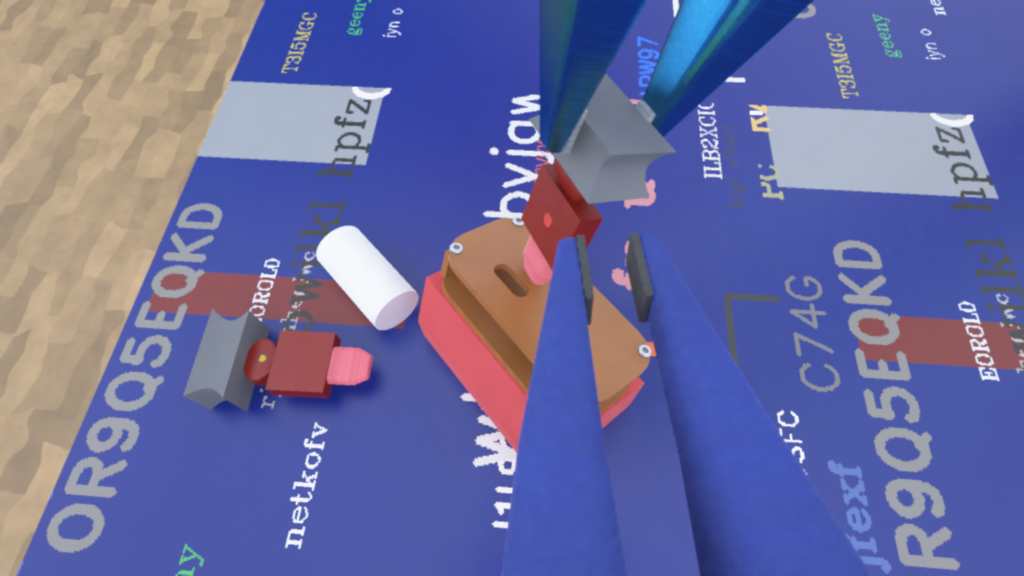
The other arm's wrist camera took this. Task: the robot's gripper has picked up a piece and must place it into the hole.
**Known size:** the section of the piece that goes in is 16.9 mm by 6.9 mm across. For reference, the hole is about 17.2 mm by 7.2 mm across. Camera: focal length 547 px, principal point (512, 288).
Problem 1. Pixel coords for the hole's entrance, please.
(511, 280)

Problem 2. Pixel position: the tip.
(533, 274)

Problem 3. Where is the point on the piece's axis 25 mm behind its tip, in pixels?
(554, 227)

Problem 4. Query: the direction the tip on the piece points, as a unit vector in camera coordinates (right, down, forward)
[-0.27, 0.64, 0.72]

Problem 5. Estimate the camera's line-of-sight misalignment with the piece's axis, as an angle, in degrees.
46.3

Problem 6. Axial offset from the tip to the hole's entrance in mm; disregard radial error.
1 mm

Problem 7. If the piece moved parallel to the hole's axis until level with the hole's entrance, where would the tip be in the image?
(532, 275)

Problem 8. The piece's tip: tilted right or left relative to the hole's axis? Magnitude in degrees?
1.4° left

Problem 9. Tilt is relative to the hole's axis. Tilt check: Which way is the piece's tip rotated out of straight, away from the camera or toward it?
The tip is rotated 3.3° toward the camera.

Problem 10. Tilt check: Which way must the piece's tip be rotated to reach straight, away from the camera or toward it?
The tip must be rotated 3.3° away from the camera.

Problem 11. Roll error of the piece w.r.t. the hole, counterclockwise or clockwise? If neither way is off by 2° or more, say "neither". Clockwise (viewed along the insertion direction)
Clockwise

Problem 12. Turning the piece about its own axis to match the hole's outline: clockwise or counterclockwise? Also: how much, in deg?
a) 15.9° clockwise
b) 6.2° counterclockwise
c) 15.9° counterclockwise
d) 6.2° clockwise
c

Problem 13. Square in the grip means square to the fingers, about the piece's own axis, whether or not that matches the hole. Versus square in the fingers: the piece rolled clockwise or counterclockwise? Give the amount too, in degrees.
2.9° counterclockwise

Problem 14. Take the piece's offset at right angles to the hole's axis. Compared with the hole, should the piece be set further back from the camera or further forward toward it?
Further forward

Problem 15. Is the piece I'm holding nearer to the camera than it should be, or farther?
It's farther than it should be.

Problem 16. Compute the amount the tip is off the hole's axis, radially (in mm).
9
